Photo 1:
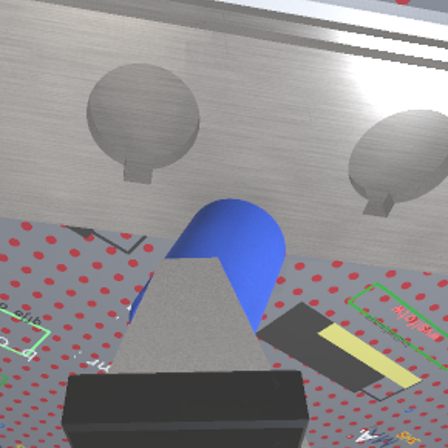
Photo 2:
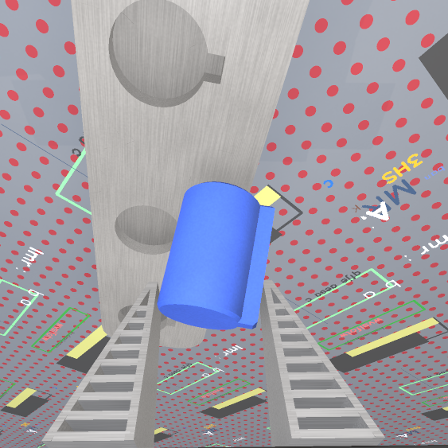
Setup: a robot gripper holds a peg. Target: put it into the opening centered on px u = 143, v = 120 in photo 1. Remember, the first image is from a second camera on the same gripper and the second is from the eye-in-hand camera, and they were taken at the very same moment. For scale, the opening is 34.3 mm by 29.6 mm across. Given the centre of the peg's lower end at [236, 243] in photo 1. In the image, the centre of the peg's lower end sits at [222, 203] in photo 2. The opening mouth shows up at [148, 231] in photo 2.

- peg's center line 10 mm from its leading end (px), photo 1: [226, 261]
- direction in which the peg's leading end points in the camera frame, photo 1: [0.34, -0.58, 0.74]
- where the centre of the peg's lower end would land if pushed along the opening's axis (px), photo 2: [222, 185]

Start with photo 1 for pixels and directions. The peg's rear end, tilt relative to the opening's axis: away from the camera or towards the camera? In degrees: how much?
towards, 9 degrees
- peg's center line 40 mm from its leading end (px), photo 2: [201, 304]
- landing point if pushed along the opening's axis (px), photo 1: [234, 219]
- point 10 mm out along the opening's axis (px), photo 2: [145, 247]

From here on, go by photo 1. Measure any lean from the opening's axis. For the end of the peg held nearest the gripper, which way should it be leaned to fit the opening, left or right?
right

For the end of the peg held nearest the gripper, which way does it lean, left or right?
left
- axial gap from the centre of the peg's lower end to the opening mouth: 11.0 mm

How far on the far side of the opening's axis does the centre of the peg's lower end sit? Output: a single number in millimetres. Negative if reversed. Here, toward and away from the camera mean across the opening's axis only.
31.9

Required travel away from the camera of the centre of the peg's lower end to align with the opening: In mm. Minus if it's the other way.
-31.9

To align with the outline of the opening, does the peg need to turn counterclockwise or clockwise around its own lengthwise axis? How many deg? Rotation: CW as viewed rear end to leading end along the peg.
clockwise, 10 degrees
